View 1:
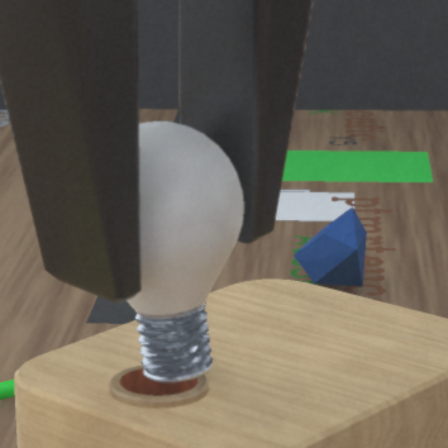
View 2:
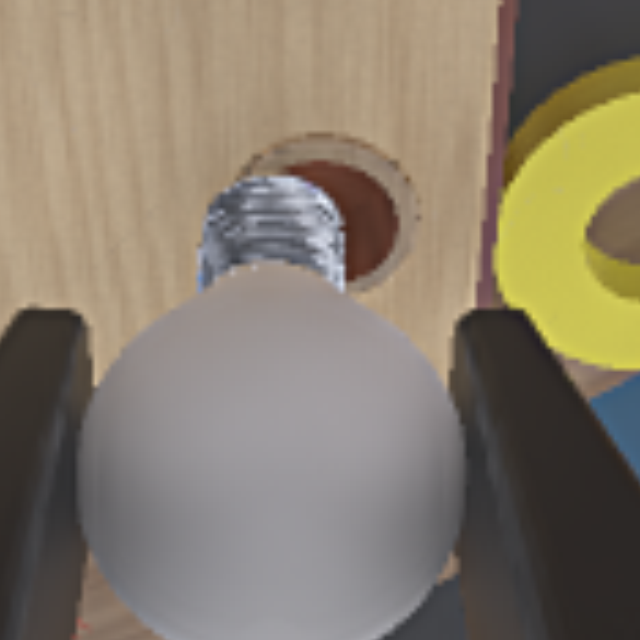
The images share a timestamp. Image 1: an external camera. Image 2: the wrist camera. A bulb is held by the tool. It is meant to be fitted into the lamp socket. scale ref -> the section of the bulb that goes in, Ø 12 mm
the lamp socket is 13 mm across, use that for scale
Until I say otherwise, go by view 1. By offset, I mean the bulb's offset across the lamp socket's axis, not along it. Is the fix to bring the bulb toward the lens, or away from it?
Toward the lens, 3.0 mm.
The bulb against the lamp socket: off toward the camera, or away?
away
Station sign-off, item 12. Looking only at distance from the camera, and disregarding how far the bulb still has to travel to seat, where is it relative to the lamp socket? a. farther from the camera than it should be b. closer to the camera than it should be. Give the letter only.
a
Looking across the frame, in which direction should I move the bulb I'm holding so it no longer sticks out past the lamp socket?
To the left.
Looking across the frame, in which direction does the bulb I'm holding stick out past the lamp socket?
To the right.
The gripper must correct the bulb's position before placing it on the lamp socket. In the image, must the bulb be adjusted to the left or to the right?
To the left
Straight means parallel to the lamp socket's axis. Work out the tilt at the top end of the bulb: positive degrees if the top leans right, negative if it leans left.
-6.4°
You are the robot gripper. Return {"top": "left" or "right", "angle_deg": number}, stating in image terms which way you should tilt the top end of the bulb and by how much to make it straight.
{"top": "right", "angle_deg": 6.4}
